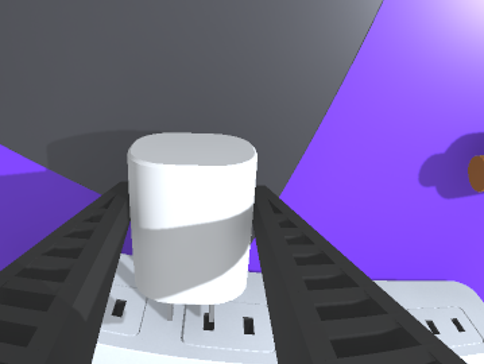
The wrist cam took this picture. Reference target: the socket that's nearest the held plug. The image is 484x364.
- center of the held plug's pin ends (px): (190, 315)
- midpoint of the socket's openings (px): (228, 323)
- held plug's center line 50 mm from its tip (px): (192, 168)
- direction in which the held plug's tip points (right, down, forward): [-0.04, 0.96, 0.28]
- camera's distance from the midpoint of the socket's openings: 12.7 cm
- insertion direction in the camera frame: [-0.15, 0.95, 0.28]
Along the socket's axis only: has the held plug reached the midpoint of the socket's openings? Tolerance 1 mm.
yes
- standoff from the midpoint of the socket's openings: 1 mm
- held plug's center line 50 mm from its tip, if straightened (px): (214, 171)
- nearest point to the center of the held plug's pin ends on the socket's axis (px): (229, 321)
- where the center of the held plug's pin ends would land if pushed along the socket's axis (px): (190, 317)
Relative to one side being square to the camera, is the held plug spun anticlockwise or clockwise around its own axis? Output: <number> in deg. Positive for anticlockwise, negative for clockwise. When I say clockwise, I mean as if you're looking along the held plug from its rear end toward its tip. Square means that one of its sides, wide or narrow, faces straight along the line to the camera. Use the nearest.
-1
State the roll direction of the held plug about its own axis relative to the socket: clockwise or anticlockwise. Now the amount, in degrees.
anticlockwise, 2°
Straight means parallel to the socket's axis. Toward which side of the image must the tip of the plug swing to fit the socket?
Left
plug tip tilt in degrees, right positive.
6
